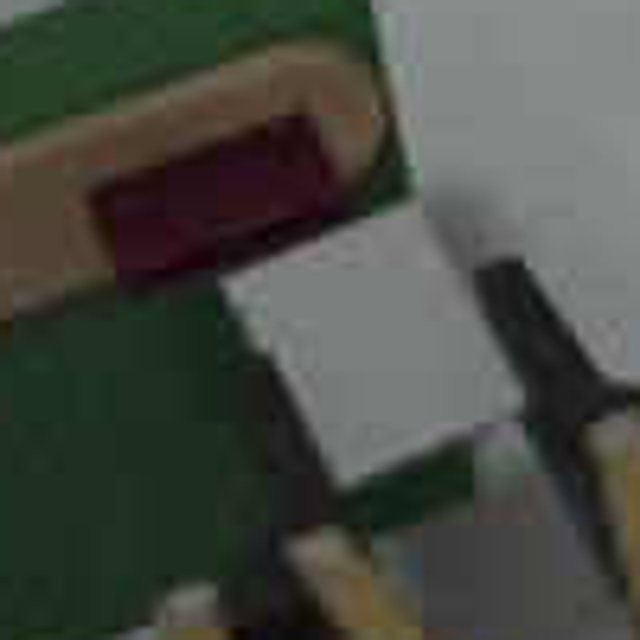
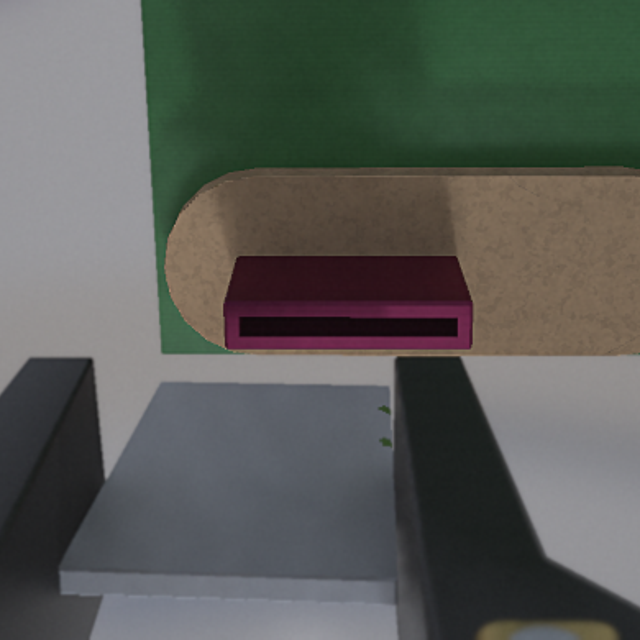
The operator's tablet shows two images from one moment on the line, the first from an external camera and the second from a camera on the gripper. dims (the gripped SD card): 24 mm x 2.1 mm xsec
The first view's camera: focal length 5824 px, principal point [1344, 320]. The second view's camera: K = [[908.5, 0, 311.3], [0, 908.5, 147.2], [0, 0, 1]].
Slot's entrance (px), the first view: [239, 244]
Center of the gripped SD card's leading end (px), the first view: [318, 243]
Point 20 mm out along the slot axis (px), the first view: [298, 364]
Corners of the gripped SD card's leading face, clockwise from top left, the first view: [220, 278], [413, 198], [415, 208], [223, 288]
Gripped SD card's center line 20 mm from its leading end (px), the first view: [388, 371]
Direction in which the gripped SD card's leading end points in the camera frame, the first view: [-0.48, -0.73, 0.48]
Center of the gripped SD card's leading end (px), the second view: [274, 392]
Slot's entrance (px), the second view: [347, 327]
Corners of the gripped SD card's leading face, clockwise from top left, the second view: [161, 380], [389, 384], [389, 403], [162, 399]
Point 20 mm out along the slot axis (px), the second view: [350, 426]
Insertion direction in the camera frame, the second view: [0.03, -0.26, 0.97]
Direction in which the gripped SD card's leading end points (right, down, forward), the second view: [0.07, -0.16, 0.98]
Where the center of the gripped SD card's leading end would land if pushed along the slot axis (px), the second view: [279, 358]
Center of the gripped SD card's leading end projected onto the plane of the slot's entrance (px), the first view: [296, 200]
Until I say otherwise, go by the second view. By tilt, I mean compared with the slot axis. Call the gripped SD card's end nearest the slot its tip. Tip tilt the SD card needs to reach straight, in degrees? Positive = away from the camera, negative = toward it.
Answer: -5°
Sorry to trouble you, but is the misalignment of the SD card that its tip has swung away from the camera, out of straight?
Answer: Yes
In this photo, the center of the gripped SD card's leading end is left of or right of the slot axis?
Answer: Left
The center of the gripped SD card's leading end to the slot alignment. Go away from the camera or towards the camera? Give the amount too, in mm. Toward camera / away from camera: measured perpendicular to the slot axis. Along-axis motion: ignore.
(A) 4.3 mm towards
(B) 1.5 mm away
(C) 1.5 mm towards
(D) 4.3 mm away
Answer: A
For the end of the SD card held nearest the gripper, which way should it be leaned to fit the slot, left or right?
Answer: right
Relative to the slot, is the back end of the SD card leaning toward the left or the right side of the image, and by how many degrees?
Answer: Toward the left side, 3 degrees
